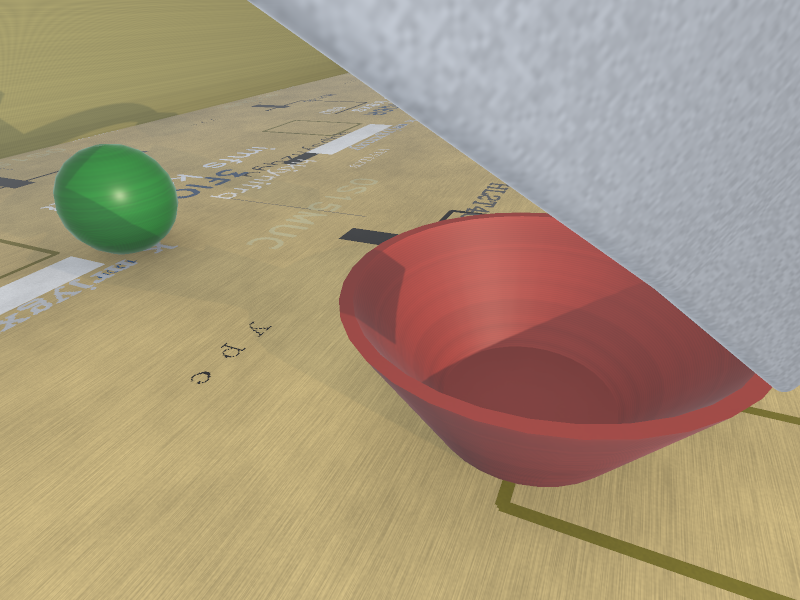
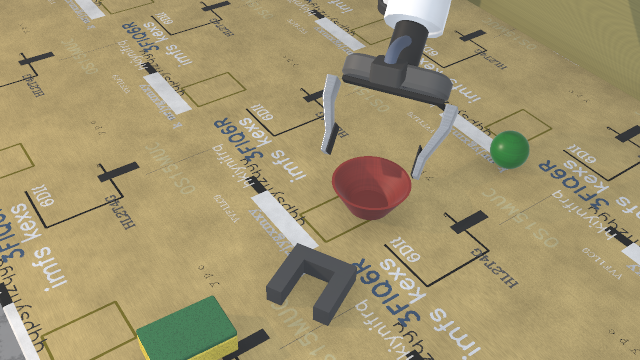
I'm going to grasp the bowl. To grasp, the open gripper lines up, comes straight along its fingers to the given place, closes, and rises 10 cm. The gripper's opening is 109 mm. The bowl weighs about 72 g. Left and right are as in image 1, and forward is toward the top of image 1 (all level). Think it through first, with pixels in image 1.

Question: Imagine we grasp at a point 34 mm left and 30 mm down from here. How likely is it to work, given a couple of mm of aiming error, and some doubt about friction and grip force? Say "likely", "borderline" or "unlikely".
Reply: Open fingertips: (398, 211) and (500, 459)
Their height above the table: 44 mm
Way in: clear.
The fingers overlap it by 11 mm from their tips.
They meet a corner or a slope.
That's too steep for friction to hold.
Answer: unlikely
